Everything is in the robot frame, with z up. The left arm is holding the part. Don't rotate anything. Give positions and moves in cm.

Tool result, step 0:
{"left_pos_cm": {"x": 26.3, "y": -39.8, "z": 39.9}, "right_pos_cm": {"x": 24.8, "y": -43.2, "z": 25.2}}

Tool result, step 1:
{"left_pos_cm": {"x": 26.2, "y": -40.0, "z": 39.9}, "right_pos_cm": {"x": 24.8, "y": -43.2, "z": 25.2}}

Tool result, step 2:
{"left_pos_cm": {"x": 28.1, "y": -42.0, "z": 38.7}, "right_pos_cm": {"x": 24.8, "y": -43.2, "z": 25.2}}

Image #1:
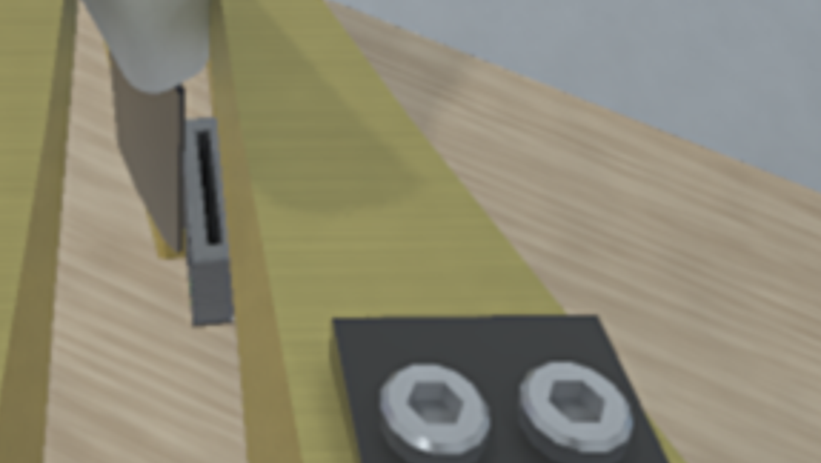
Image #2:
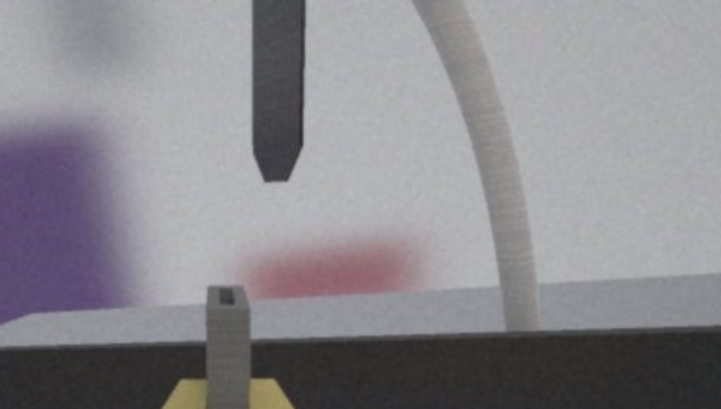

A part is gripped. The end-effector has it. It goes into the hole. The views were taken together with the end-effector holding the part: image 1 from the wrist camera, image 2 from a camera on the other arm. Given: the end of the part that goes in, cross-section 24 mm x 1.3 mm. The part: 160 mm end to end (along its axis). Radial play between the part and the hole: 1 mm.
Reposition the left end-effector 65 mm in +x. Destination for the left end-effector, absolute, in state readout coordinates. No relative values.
{"x": 34.6, "y": -42.0, "z": 38.7}
